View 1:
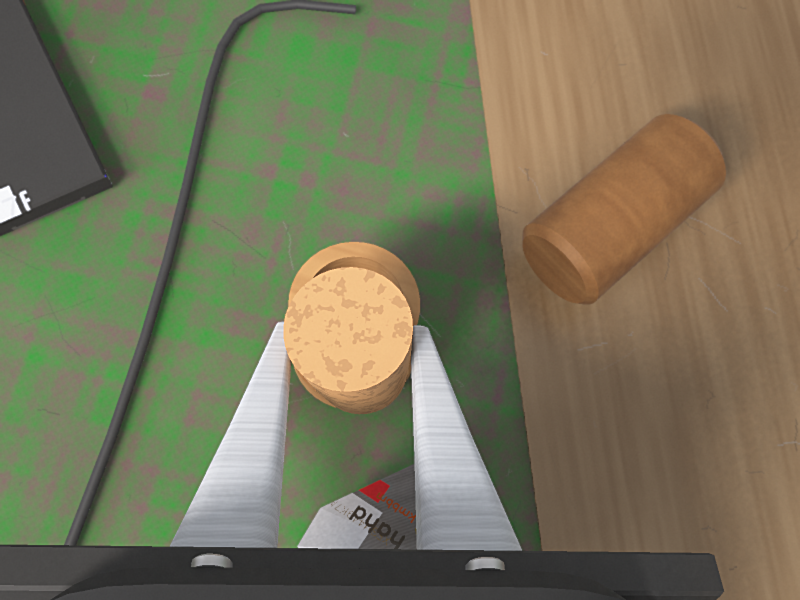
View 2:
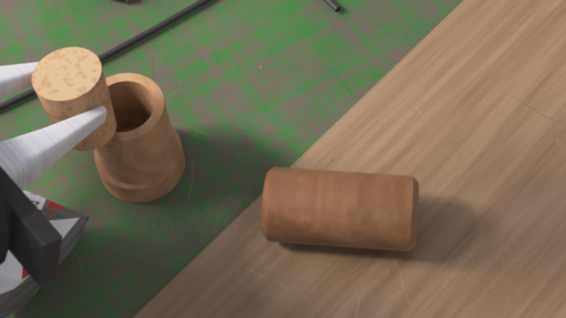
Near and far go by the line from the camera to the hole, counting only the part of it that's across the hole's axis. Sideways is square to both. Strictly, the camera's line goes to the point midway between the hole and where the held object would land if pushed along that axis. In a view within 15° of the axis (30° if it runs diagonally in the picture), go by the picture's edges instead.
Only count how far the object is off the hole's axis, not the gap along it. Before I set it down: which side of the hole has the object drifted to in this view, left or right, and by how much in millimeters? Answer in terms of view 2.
Left, 13.0 millimeters
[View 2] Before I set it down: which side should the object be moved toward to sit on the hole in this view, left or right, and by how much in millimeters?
Right, 13.0 millimeters
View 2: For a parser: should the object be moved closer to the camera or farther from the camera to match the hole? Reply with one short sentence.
It should be moved farther from the camera.
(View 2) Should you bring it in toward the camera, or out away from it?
Out away from it
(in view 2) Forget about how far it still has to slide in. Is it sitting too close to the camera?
Yes
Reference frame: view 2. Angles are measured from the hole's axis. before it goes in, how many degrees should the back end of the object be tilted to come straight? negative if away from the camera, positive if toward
+6°
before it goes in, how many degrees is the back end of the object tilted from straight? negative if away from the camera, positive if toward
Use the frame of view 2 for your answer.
-6°
